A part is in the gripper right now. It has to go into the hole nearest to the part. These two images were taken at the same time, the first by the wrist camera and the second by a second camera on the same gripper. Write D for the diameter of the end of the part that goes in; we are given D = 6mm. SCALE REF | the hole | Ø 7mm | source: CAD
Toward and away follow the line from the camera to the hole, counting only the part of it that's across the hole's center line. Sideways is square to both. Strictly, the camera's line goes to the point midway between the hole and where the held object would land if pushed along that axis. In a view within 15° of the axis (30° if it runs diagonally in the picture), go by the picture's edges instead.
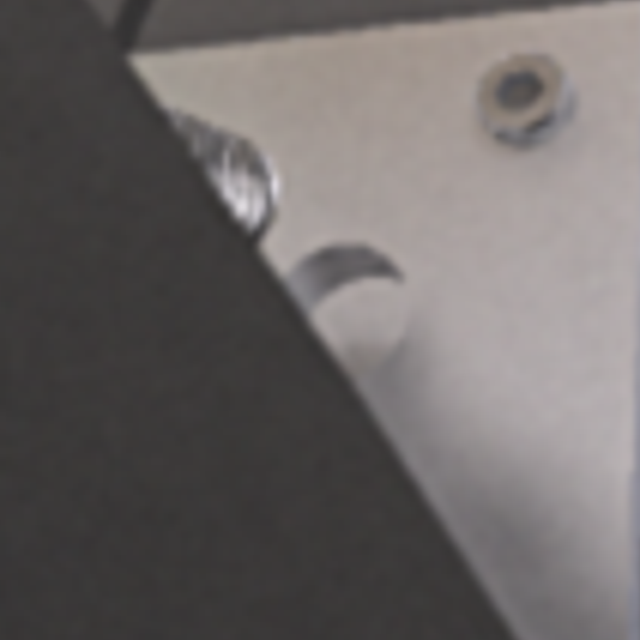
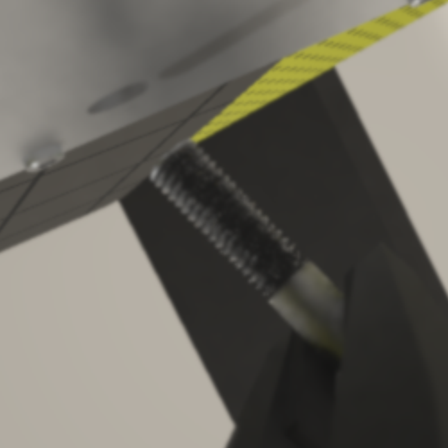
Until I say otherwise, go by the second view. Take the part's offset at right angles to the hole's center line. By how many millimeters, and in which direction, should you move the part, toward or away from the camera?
2 mm toward the camera
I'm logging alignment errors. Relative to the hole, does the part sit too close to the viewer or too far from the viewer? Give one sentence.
It sits too far from the viewer.
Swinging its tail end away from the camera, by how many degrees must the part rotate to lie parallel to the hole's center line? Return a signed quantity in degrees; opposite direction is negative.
7
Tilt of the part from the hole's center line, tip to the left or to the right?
left
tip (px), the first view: x=232, y=205
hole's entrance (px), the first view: x=336, y=312
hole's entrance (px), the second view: x=120, y=97
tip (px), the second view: x=170, y=158
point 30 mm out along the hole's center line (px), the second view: x=259, y=368
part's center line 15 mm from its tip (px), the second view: x=273, y=264
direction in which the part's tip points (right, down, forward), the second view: [-0.70, -0.72, 0.02]
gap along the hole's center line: 7 mm
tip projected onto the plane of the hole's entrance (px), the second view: x=137, y=94
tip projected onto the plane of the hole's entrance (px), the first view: x=300, y=278
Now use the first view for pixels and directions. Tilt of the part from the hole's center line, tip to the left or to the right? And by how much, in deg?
18° right
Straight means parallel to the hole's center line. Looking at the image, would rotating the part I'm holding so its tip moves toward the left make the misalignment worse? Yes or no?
No
